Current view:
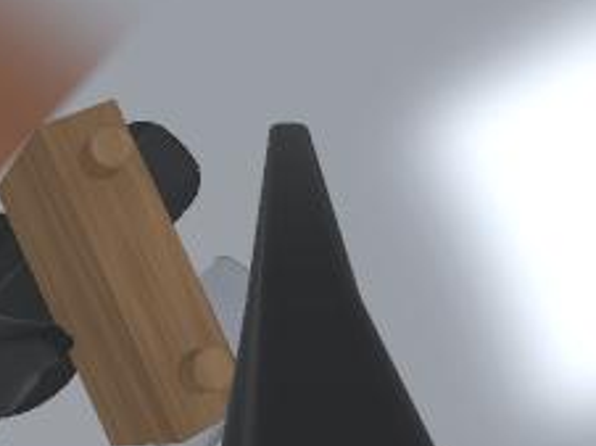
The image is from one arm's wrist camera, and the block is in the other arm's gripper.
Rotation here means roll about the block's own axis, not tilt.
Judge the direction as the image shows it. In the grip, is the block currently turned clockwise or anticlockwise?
Clockwise

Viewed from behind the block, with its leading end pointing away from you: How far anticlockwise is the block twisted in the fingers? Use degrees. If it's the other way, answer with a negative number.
24

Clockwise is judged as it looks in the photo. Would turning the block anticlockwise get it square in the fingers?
Yes

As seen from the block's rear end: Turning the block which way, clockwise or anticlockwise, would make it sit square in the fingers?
Clockwise
